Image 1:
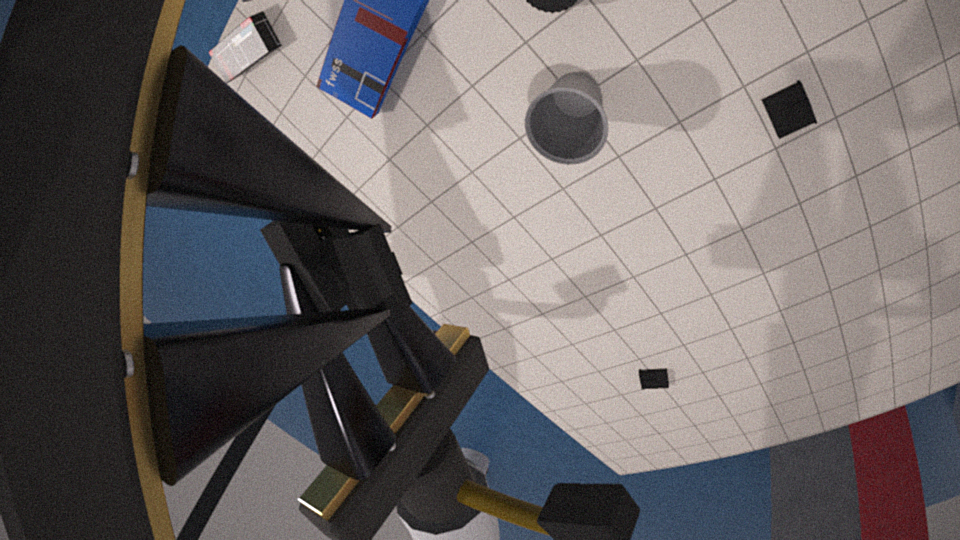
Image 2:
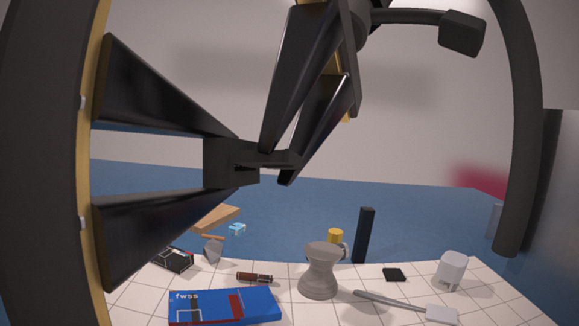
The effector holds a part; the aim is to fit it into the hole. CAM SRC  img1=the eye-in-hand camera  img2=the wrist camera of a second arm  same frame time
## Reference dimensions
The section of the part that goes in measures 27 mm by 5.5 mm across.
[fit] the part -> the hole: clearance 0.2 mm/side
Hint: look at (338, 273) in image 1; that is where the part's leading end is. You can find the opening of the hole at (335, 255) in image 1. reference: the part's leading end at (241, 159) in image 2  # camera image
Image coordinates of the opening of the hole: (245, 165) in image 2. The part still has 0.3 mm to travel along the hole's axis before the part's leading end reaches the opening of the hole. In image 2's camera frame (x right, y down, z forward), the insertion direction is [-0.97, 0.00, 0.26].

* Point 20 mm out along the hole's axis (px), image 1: (370, 250)
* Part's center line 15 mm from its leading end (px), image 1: (364, 271)
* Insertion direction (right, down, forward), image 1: [-0.81, 0.05, 0.59]
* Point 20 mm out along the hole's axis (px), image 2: (282, 165)
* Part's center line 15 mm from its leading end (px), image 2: (269, 159)
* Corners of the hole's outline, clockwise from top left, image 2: (234, 159), (255, 160), (255, 170), (234, 172)
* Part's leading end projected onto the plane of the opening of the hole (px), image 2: (241, 159)
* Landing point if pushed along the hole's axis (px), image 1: (338, 273)
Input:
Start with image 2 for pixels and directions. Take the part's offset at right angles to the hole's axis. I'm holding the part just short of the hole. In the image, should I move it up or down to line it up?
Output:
down
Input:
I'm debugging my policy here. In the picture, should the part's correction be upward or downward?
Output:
Downward
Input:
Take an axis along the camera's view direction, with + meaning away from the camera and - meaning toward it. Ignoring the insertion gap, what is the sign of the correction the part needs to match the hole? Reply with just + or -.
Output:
+
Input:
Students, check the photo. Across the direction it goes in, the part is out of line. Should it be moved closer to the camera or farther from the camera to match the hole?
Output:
Farther
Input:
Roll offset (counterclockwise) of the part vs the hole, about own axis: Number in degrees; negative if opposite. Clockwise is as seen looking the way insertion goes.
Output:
-7
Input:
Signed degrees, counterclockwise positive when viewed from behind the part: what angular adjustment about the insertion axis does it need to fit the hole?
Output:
+7
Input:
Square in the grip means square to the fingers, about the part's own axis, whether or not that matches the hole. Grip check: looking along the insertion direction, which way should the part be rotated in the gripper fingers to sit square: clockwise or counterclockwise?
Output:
Clockwise
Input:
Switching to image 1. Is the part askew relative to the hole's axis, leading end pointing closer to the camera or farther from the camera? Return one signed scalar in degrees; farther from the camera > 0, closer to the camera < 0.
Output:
0
